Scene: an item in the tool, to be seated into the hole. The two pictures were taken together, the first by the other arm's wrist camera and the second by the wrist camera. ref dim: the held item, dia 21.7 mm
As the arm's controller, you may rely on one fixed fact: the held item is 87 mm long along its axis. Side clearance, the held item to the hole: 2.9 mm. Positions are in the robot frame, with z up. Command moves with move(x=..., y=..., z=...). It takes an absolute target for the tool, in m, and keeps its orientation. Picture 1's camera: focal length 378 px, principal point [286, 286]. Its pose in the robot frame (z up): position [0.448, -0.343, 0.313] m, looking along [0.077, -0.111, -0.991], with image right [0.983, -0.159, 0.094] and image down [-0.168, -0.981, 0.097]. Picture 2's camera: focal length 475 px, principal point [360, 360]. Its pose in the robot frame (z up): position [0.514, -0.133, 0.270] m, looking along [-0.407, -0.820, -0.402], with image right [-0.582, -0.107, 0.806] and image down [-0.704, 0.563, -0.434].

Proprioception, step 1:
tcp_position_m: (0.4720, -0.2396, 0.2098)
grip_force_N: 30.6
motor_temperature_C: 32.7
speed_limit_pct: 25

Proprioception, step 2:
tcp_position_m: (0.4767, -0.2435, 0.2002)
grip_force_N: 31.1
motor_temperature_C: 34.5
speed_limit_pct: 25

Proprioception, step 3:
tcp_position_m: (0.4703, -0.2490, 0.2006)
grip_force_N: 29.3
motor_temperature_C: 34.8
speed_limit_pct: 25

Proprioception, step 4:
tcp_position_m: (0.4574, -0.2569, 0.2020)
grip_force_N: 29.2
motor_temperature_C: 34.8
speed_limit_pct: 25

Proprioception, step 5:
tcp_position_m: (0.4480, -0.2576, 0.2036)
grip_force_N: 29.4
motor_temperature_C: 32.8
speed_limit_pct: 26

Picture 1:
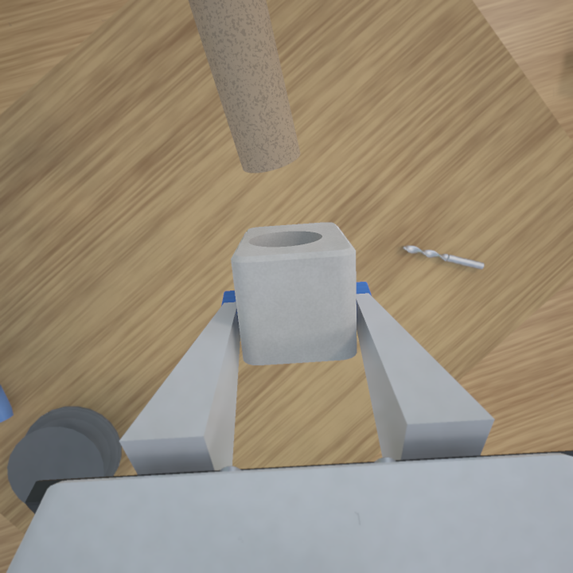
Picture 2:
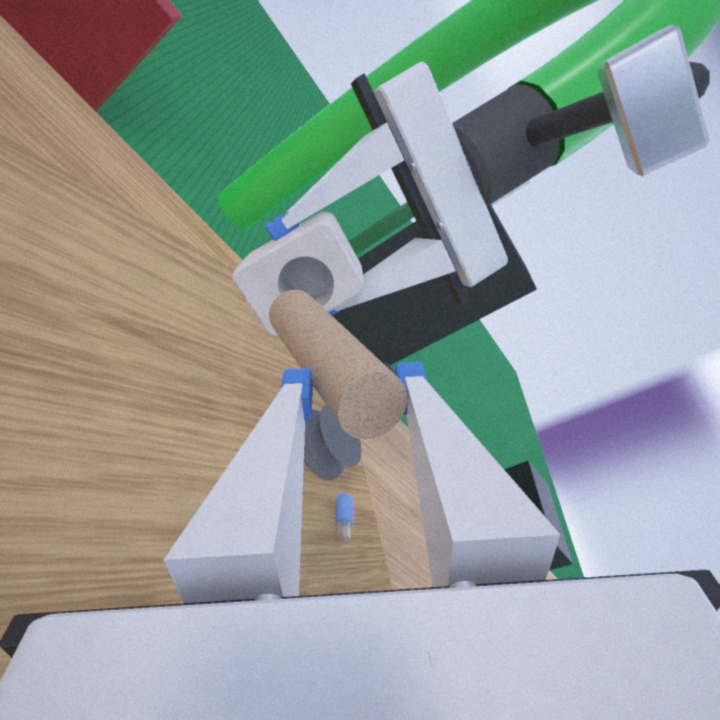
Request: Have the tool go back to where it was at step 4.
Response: move(x=0.4574, y=-0.2569, z=0.2020)
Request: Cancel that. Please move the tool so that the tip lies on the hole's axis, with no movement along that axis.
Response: move(x=0.4503, y=-0.2592, z=0.2100)
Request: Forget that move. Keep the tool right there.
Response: move(x=0.4480, y=-0.2576, z=0.2036)
